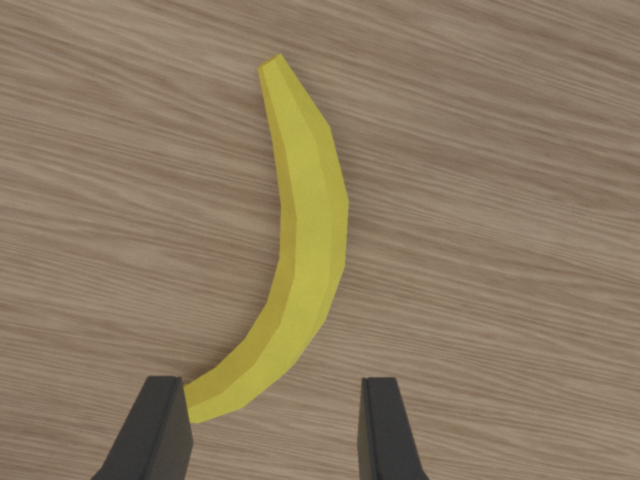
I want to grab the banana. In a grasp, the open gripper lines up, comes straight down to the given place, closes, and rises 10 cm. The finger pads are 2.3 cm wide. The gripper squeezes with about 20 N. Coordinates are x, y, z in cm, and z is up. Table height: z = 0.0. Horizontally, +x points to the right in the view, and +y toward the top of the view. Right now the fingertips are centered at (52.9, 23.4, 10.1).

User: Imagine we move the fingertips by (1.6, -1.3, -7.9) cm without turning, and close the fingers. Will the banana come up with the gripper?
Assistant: No

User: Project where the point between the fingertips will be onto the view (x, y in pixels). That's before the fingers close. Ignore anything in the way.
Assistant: (332, 270)
